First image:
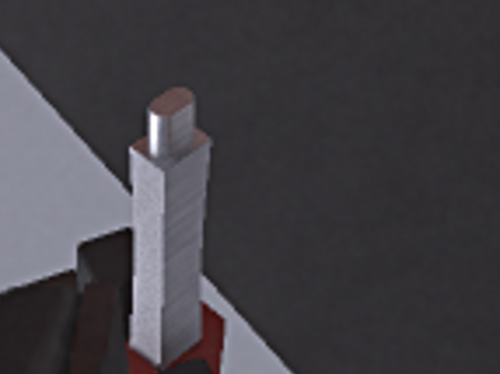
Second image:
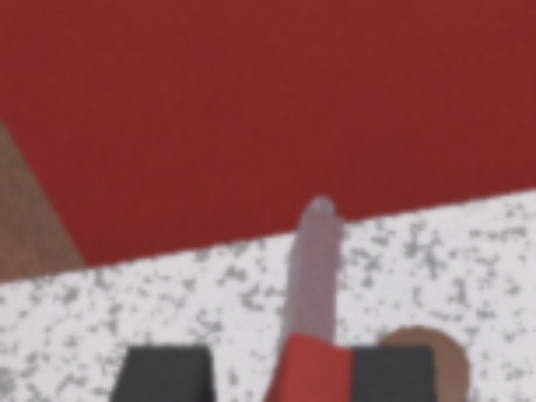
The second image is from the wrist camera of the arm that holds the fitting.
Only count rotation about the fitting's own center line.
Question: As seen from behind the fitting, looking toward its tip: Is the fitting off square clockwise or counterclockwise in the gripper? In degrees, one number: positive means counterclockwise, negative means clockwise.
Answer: -21
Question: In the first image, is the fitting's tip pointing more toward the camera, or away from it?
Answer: Toward
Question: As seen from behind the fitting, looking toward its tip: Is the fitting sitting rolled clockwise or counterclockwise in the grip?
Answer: Clockwise
